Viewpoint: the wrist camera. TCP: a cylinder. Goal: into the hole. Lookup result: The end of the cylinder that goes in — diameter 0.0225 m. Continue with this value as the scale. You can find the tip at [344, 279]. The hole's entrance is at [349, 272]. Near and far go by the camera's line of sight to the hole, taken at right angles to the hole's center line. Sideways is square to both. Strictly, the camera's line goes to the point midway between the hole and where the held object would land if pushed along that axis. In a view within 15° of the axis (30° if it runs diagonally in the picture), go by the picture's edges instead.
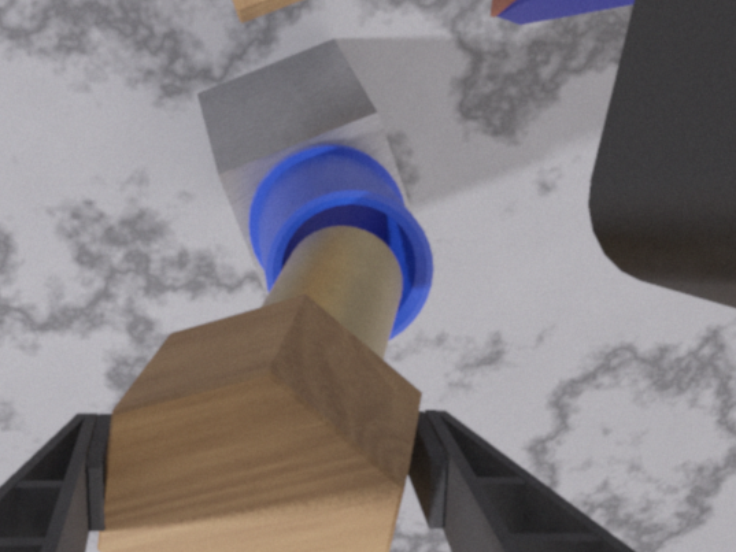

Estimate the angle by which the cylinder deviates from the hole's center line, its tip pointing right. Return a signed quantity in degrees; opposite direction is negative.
15
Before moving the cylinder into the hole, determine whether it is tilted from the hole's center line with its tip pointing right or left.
right
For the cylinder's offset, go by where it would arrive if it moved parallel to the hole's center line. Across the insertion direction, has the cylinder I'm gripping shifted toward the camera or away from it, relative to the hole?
It has shifted toward the camera.
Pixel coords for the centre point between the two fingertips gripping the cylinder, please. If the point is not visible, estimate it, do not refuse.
[261, 442]
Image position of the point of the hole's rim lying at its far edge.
[375, 331]
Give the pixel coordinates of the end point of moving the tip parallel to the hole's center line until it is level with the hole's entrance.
[336, 261]
